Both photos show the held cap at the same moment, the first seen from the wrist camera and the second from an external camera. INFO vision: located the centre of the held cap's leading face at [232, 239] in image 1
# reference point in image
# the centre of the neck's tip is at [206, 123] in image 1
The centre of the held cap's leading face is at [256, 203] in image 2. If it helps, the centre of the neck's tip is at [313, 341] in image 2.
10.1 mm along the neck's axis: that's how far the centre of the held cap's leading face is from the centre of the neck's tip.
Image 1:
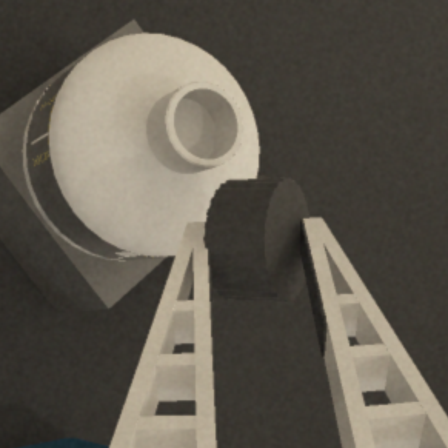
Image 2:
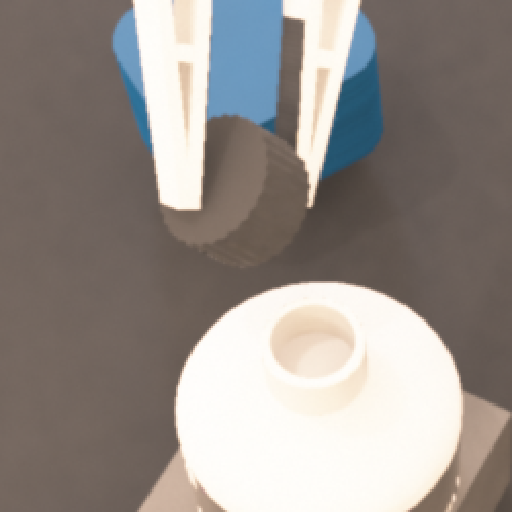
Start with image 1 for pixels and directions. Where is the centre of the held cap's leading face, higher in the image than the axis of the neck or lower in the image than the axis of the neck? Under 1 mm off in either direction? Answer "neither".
lower
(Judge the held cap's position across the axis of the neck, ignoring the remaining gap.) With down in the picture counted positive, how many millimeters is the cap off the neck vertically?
28 mm
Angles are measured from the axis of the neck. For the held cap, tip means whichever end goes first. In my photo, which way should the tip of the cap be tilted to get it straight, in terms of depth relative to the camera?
Away from the camera
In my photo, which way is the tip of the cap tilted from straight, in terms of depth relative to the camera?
Toward the camera
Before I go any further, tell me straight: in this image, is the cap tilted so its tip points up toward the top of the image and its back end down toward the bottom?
Yes
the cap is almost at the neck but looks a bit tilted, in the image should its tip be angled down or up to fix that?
its tip should be angled down.
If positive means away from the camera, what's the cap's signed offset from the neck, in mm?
-8 mm
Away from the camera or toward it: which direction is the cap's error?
Toward the camera.
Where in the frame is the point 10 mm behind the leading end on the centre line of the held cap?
[273, 240]
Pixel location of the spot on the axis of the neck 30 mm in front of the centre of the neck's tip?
[273, 95]
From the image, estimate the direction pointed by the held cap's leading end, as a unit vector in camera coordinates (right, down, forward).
[-0.89, 0.09, 0.44]
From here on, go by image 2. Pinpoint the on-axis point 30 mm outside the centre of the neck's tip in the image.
[304, 257]
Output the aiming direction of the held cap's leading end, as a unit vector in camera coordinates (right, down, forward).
[0.52, 0.22, 0.82]
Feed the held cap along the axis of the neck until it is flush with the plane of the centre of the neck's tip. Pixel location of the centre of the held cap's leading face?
[260, 232]
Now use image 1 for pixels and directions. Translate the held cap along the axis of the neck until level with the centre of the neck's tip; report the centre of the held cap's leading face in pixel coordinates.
[210, 242]
